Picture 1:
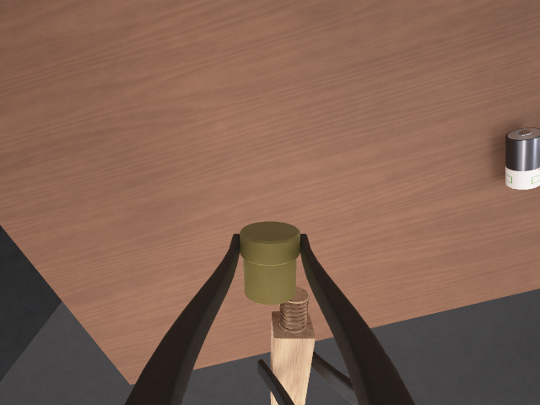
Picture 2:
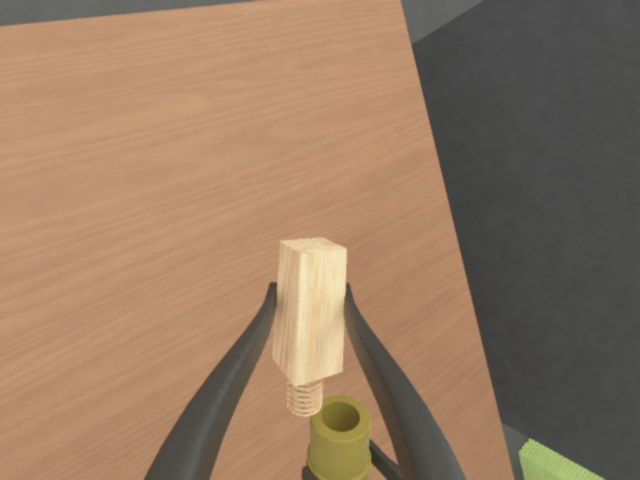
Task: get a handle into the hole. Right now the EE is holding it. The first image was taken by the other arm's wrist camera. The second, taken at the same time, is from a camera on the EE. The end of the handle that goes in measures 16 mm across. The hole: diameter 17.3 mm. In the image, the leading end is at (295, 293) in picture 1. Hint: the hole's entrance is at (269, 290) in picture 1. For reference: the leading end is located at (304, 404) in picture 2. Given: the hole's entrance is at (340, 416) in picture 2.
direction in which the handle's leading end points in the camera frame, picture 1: [0.05, -0.96, -0.27]
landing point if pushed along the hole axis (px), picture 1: (295, 282)
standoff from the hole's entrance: 7 mm
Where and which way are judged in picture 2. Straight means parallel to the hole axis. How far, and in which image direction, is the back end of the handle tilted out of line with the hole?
2° to the right
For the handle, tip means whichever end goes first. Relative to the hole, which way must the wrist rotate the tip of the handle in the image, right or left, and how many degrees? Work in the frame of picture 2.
Right, 2 degrees
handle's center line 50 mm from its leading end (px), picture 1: (288, 366)
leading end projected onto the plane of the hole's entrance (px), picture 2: (304, 416)
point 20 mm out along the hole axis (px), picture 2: (342, 378)
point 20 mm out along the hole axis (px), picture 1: (269, 323)
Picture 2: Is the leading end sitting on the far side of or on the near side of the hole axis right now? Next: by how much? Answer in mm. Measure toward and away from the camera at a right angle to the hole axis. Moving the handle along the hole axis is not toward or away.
near side, 1 mm
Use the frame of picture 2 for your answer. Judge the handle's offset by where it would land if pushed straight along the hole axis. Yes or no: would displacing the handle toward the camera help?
No
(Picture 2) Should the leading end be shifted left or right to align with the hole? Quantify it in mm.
right, 16 mm
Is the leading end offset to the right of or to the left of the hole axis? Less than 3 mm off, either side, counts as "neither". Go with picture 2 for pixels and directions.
left
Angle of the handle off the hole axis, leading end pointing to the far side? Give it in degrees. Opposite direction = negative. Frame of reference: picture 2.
-3
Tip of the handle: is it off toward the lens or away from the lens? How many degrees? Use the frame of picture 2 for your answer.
Toward the lens, 3°
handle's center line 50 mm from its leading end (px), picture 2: (310, 297)
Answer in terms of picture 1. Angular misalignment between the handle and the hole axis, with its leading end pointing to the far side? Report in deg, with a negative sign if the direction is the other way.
-1
